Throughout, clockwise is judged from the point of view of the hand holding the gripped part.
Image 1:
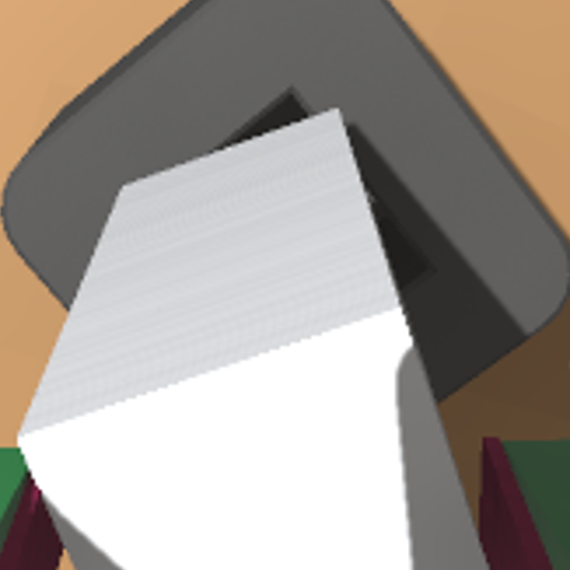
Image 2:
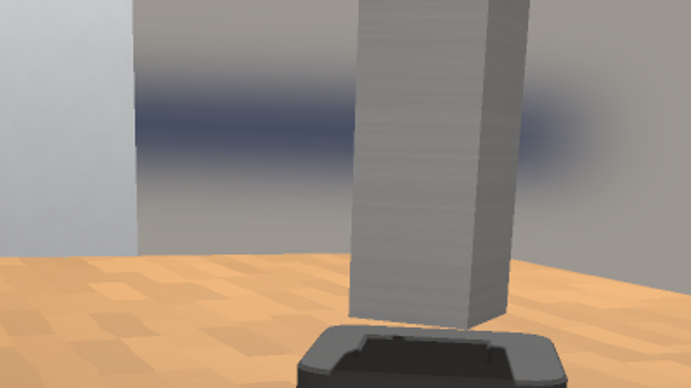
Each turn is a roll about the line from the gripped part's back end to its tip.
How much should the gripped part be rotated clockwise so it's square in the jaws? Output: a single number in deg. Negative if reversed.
18.7
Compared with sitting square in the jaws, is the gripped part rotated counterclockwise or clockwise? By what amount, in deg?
18.7° counterclockwise
